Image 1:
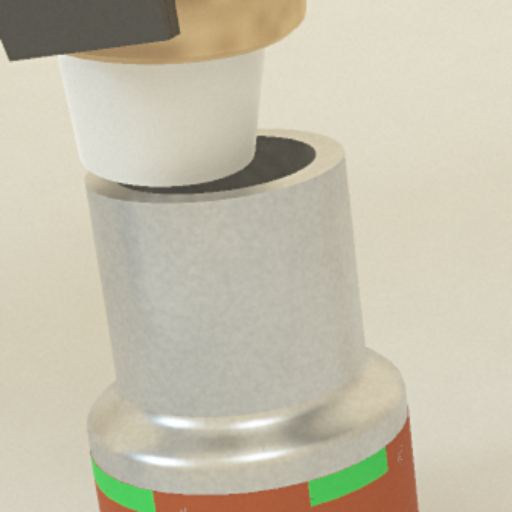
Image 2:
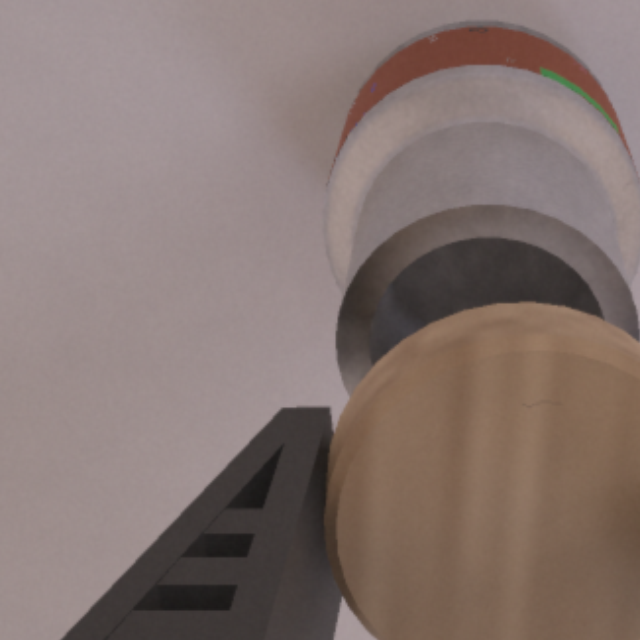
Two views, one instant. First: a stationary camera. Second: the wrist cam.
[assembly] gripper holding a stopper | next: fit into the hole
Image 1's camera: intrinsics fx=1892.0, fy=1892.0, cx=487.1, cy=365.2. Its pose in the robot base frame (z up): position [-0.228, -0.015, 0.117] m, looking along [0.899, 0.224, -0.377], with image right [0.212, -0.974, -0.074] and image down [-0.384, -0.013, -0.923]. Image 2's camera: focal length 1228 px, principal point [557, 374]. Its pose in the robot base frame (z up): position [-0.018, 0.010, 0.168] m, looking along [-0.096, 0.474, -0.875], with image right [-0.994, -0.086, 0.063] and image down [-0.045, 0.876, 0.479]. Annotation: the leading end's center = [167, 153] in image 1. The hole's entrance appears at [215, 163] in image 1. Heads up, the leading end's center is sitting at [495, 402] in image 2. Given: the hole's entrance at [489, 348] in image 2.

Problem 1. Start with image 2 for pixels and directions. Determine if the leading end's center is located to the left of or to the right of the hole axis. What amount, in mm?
0.5 mm right

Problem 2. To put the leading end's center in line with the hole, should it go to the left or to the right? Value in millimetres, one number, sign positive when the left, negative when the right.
0.5

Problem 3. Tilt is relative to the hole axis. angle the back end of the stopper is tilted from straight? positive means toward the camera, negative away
+7°

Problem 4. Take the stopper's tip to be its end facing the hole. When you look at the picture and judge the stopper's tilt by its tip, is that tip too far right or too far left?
The tip is too far left.

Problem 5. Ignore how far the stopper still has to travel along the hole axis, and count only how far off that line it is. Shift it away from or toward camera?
Toward

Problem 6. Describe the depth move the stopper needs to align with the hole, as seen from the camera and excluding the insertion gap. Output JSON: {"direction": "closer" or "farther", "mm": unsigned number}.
{"direction": "closer", "mm": 5.5}
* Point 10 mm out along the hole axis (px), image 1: [204, 81]
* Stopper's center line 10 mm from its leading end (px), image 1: [163, 72]
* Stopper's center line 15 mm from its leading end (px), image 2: [512, 467]
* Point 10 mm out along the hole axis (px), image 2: [490, 397]
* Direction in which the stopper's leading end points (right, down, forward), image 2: [-0.15, -0.37, 0.92]
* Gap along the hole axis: 1.6 mm
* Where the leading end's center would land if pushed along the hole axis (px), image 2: [495, 395]
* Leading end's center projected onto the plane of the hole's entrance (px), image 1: [169, 166]
